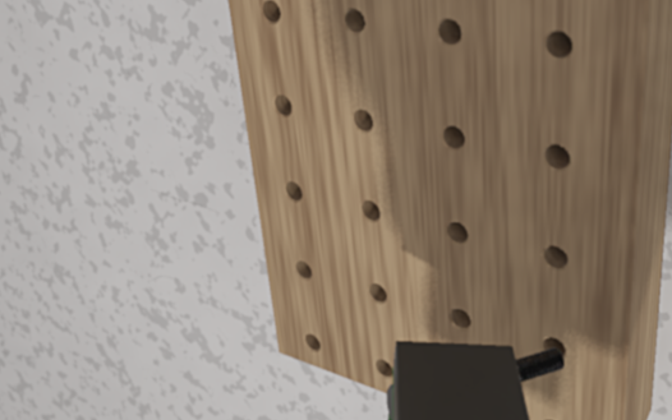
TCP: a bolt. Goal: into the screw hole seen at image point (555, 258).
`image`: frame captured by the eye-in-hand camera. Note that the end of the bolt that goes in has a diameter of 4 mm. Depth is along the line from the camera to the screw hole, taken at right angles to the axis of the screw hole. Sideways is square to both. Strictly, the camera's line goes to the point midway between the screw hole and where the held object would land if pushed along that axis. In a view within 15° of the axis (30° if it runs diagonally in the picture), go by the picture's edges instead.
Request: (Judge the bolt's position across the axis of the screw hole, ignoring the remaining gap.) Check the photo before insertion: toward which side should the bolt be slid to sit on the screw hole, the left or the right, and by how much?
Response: The left, 10.3 mm

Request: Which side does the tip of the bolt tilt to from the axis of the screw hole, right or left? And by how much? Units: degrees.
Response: Right, 32°

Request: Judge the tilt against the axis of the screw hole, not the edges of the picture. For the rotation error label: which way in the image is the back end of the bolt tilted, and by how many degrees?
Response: Left, 32°

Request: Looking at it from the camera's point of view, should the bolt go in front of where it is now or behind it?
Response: front

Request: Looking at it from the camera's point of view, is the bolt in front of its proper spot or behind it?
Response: behind
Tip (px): (558, 358)
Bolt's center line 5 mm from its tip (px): (535, 365)
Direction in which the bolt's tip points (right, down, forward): [0.89, -0.11, 0.45]
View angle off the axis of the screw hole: 38°
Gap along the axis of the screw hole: 12.1 mm
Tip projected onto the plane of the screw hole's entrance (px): (582, 319)
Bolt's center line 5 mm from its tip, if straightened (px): (547, 375)
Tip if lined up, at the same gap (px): (529, 292)
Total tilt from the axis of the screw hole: 33°
